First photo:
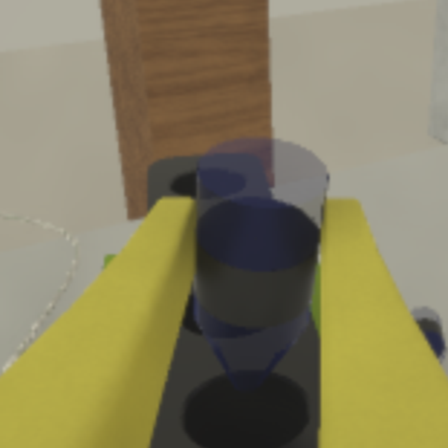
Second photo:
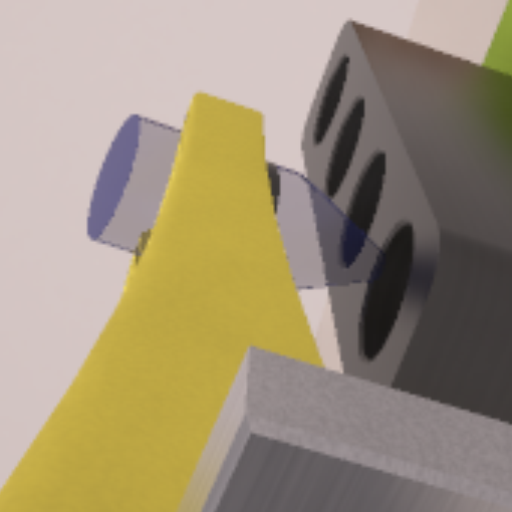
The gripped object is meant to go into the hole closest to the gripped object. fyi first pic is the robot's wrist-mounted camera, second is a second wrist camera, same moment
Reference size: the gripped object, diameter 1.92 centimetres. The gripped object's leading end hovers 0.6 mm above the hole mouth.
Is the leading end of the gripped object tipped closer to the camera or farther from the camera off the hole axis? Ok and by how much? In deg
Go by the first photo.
10° farther
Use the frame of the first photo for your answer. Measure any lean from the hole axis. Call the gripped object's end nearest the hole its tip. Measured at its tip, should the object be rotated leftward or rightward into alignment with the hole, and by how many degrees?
Rightward, 5°
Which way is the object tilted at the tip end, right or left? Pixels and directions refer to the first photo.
Left
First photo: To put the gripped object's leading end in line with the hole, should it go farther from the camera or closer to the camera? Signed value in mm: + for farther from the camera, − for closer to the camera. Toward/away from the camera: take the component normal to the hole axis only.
-7
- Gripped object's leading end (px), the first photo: (246, 382)
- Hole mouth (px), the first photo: (246, 409)
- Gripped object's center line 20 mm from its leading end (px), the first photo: (253, 298)
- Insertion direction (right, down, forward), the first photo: [0.00, 0.88, 0.47]
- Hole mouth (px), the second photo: (384, 290)
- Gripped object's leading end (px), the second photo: (377, 265)
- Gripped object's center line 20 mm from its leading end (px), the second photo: (264, 227)
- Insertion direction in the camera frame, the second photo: [0.94, 0.32, 0.15]
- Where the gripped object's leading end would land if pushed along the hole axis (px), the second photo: (381, 266)
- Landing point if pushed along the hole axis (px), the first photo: (246, 384)
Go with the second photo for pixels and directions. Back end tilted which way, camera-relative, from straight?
Toward the camera.
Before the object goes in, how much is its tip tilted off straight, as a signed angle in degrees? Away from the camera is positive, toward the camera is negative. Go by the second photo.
+11°
